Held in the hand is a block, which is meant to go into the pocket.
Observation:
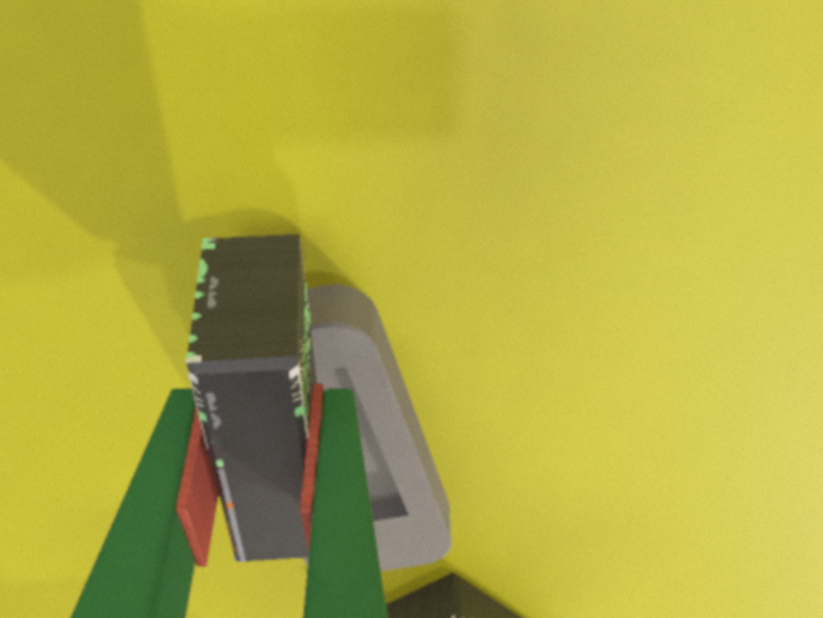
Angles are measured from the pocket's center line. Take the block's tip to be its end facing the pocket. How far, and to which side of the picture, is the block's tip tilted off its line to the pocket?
3° to the left

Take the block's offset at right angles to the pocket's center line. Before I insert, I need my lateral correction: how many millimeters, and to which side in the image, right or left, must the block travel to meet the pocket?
12.5 mm, right

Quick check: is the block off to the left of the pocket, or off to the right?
It's off to the left.

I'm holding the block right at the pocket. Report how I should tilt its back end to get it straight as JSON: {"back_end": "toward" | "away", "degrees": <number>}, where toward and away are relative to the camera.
{"back_end": "away", "degrees": 2}

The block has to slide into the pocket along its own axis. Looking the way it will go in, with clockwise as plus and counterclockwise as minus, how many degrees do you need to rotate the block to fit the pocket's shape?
-14°

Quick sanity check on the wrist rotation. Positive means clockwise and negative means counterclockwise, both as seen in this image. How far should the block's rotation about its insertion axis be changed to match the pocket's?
-14°

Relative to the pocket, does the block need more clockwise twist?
No.

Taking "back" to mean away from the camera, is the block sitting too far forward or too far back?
too far forward

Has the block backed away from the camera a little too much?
No
